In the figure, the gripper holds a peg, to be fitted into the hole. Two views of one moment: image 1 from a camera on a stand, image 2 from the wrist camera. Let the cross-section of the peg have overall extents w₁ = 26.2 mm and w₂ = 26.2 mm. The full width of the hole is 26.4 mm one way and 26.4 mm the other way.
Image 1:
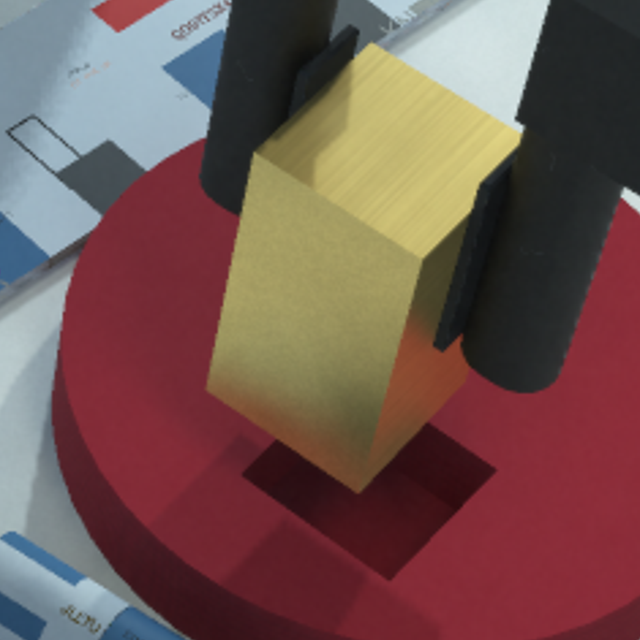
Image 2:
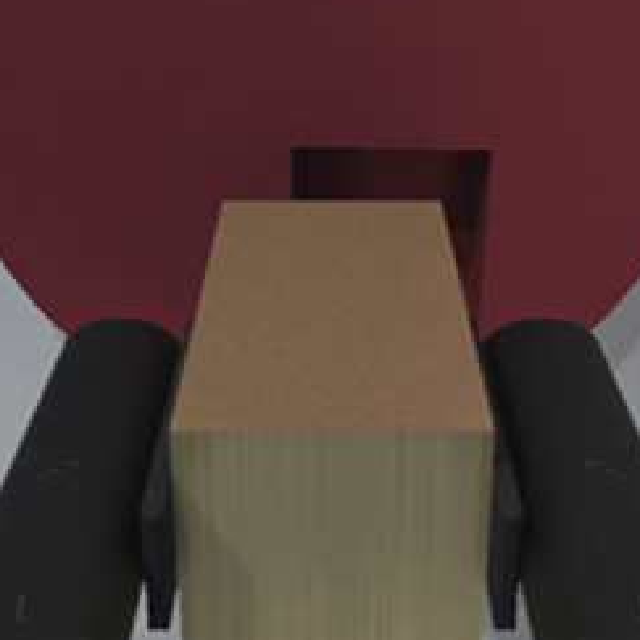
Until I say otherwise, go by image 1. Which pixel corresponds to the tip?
(335, 385)
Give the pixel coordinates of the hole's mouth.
(368, 472)
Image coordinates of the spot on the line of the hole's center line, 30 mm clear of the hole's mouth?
(403, 346)
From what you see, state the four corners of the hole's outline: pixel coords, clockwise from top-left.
(239, 474), (349, 368), (497, 469), (389, 581)
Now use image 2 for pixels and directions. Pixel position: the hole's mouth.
(388, 241)
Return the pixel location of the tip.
(331, 299)
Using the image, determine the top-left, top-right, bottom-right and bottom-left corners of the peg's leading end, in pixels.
(223, 200), (440, 200), (433, 391), (229, 391)
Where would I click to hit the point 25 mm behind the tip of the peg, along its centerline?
(331, 402)
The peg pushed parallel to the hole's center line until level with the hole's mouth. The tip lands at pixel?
(331, 250)
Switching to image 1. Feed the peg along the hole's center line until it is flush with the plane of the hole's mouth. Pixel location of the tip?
(319, 448)
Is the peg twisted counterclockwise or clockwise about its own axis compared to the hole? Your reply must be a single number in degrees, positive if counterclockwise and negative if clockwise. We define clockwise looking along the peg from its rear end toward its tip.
1
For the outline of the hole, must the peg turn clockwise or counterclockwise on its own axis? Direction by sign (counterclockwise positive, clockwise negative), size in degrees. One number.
-1
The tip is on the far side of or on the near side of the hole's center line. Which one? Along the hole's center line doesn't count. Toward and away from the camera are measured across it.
Far side
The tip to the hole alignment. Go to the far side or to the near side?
Near side
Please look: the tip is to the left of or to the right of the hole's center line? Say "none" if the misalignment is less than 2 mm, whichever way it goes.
Left
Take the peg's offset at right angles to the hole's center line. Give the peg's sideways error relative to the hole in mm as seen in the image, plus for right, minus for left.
-7.6 mm
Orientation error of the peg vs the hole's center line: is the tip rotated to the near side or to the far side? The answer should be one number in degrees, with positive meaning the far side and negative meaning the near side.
0
